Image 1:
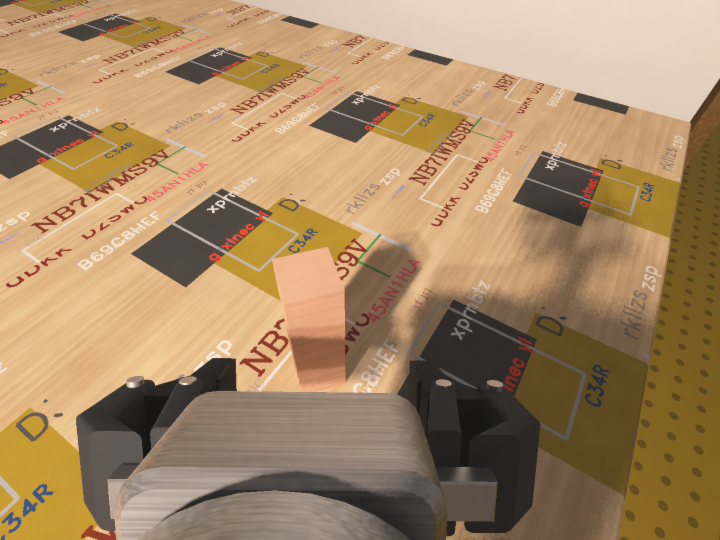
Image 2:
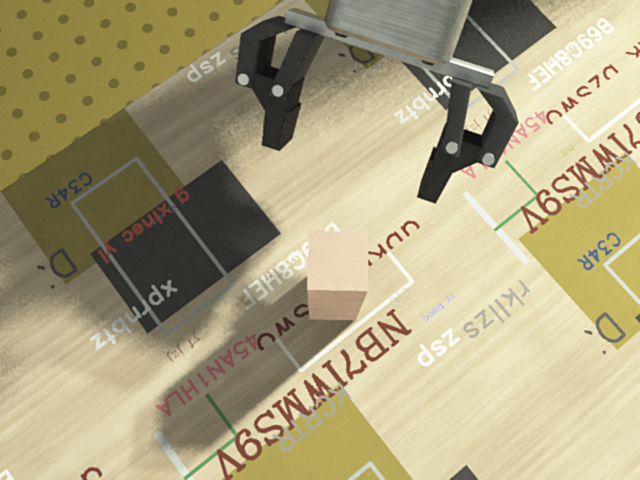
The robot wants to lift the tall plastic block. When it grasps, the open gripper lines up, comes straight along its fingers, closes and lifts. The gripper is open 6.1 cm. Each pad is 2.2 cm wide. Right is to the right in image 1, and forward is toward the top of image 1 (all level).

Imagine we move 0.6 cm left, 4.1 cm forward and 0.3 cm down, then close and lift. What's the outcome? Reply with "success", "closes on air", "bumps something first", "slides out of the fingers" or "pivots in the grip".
success

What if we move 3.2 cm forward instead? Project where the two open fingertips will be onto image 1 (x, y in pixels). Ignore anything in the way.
(252, 313) and (402, 315)
